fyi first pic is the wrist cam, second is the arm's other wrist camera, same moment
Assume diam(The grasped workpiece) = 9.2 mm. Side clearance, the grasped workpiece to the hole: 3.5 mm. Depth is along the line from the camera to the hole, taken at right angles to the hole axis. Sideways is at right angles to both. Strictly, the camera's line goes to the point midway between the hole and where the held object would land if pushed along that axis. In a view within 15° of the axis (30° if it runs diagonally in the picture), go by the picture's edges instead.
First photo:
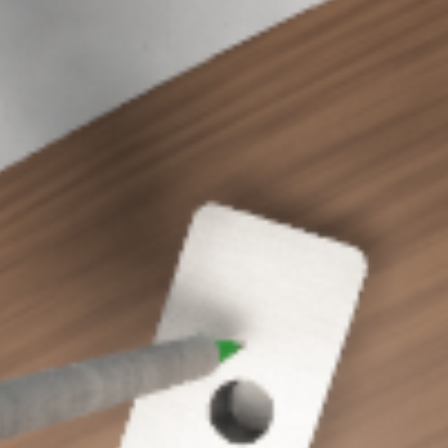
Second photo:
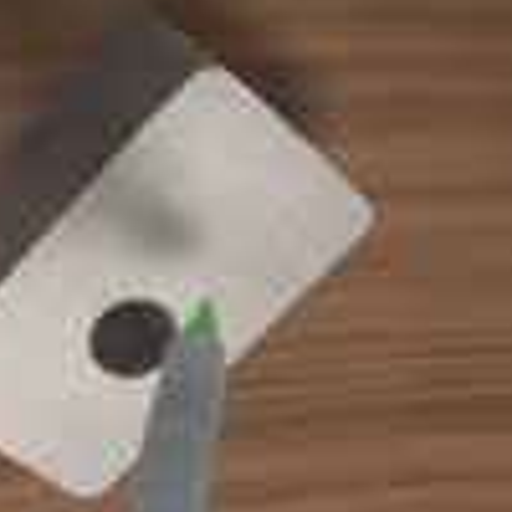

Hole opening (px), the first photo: (241, 411)
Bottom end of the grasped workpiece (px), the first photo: (243, 344)
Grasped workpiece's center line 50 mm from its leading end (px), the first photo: (126, 376)
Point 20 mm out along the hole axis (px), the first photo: (231, 417)
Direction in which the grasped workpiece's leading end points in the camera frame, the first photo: [0.55, -0.18, 0.82]
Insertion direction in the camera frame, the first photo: [0.23, -0.08, 0.97]
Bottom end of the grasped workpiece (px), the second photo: (207, 301)
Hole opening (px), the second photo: (133, 338)
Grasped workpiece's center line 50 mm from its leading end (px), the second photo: (174, 460)
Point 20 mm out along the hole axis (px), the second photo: (161, 394)
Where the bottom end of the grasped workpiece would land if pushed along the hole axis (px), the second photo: (184, 265)
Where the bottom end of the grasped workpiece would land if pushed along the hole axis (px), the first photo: (250, 344)

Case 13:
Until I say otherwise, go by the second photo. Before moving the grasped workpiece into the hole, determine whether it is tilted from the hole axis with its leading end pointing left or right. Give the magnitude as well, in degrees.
Right, 18 deg

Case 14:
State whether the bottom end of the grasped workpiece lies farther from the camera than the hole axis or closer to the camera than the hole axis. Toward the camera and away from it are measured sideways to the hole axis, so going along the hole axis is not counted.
Closer

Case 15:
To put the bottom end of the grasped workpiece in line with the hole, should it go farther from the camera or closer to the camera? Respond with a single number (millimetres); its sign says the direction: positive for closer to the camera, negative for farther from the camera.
-8.4

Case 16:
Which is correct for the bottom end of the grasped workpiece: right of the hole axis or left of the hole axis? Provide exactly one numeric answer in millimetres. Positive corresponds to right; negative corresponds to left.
14.1

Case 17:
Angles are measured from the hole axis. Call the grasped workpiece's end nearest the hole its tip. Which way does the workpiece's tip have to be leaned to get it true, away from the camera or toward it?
Toward
